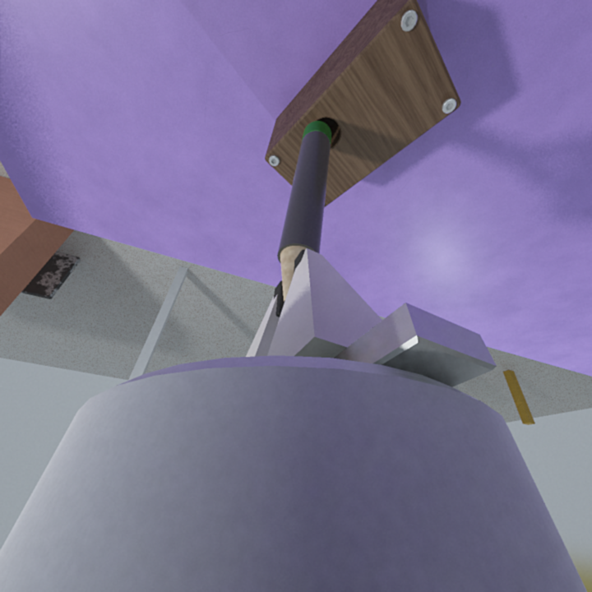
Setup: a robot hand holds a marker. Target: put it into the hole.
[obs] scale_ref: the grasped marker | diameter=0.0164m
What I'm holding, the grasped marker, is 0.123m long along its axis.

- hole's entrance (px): [325, 134]
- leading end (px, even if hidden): [317, 135]
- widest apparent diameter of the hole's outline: 33 px
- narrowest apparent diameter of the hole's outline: 30 px
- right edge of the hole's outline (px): [340, 134]
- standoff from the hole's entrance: 7 mm
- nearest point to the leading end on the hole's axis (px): [325, 139]
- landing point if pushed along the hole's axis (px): [317, 130]
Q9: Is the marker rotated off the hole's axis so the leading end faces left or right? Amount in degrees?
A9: 2° right
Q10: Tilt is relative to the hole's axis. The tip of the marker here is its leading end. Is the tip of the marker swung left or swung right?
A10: It's swung right.
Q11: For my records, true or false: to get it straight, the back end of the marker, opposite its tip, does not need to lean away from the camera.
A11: True
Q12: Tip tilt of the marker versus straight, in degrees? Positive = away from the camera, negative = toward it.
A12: -3°
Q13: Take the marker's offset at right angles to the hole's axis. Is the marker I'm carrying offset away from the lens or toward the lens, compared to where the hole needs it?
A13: It's offset toward the lens.
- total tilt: 4°
